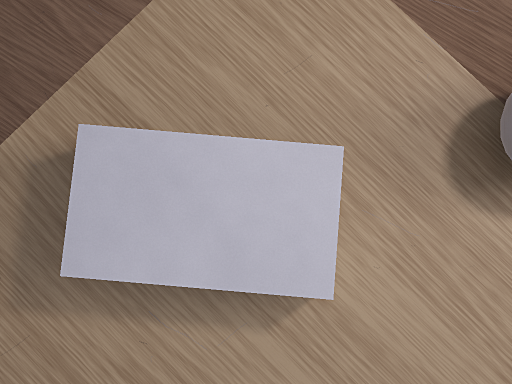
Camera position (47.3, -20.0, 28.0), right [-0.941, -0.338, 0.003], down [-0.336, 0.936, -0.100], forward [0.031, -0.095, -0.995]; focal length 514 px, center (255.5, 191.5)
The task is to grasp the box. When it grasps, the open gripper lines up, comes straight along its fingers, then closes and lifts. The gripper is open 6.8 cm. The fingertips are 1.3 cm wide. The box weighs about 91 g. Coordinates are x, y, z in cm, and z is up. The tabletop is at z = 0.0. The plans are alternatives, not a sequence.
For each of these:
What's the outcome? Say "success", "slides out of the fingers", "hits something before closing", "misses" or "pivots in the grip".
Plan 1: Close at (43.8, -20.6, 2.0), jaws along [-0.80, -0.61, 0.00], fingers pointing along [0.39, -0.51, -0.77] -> hits something before closing
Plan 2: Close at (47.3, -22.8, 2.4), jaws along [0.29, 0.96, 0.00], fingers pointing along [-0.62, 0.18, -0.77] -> hits something before closing
